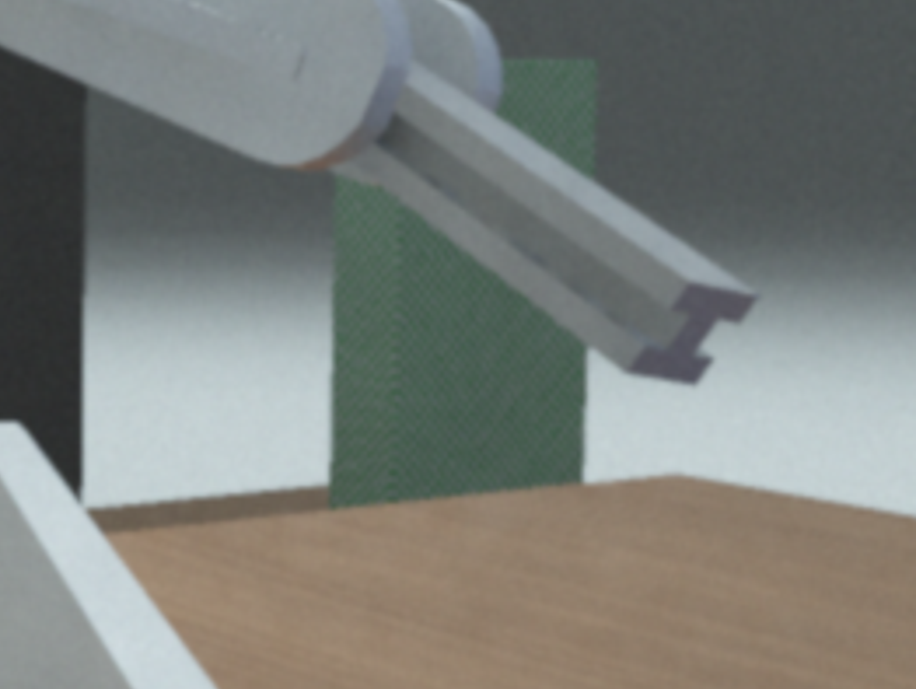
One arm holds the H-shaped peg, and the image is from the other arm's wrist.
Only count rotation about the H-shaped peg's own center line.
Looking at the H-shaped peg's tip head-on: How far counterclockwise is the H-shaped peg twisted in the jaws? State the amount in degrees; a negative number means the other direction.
2.0
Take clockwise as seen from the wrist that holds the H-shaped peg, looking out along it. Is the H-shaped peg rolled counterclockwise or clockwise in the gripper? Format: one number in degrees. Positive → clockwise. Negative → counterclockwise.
2.0
